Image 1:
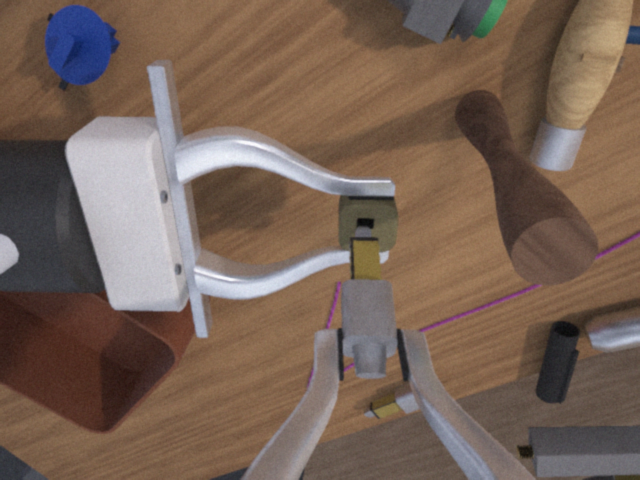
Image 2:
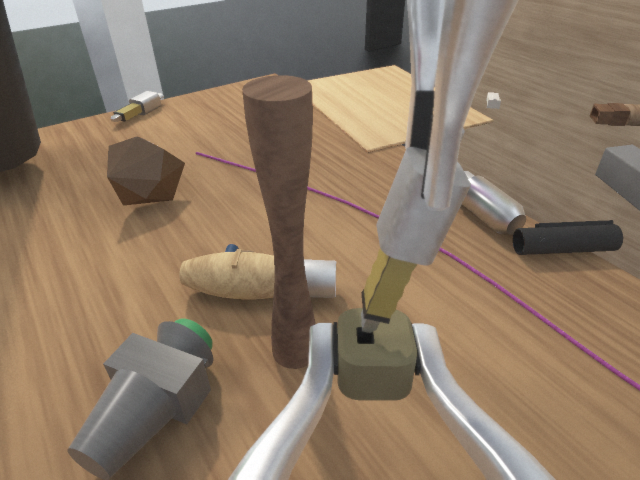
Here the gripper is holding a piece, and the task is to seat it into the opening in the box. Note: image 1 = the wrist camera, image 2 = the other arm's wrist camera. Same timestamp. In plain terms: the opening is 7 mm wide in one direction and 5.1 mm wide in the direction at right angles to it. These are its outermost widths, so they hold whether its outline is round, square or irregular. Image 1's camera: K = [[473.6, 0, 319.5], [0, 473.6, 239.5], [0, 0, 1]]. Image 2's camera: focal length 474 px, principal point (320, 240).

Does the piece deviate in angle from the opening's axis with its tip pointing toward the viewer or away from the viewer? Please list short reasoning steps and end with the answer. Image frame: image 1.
Tip at (362, 228)
50 mm back along its center line: (368, 339)
If it were straight, that would be at (370, 312)
The difference has a component of 31.6 px away from the viewer
At about 2.37 px/mm, that's 31.6 / 2.37 = 13.3 mm
Its tail end leans asin(13.3 / 50) = 15° that way, so its tip points toward the viewer
Final answer: Toward
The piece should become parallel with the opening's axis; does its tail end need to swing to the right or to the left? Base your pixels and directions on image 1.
Right
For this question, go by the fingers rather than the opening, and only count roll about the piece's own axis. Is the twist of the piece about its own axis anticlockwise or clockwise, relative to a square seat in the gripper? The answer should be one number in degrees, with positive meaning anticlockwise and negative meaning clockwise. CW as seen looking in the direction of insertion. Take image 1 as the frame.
0
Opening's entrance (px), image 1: (365, 223)
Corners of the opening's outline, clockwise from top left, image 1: (356, 218), (374, 218), (373, 229), (356, 228)
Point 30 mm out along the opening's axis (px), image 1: (369, 266)
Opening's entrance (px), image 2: (365, 335)
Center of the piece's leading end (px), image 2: (365, 327)
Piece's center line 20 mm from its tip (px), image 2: (389, 274)
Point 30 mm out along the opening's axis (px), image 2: (371, 252)
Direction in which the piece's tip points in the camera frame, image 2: [-0.27, 0.81, 0.52]
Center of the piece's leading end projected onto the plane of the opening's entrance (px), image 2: (365, 338)
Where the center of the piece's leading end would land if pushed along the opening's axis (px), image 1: (362, 223)
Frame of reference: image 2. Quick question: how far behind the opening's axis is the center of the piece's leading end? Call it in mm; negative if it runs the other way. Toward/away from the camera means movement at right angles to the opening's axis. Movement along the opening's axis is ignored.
-1.2
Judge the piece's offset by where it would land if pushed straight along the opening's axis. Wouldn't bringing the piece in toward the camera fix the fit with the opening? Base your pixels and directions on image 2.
No
